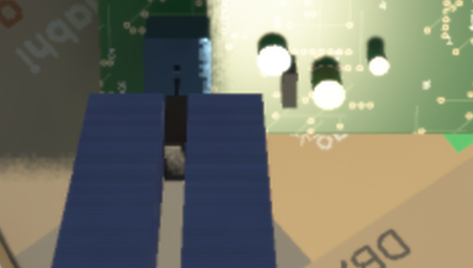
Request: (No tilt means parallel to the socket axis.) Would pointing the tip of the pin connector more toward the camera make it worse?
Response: No
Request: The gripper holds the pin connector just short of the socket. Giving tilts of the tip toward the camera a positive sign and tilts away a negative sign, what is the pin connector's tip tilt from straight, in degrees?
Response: -4°
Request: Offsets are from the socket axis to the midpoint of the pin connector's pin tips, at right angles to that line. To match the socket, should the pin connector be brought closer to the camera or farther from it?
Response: Farther
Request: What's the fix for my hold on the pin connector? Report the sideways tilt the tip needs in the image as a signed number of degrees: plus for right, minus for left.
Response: 2°
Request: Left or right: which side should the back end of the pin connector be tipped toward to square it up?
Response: Left
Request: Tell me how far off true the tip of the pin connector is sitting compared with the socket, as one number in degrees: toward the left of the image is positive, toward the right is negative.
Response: 2°
